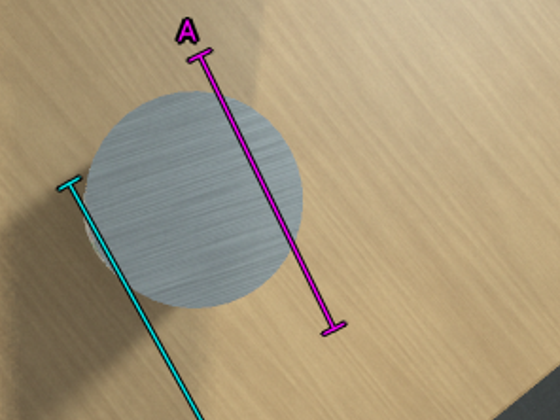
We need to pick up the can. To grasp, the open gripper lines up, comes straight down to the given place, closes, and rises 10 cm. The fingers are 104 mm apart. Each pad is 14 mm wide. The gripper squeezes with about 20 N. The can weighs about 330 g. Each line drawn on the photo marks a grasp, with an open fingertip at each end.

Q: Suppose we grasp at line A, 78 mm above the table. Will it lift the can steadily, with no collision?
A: No.
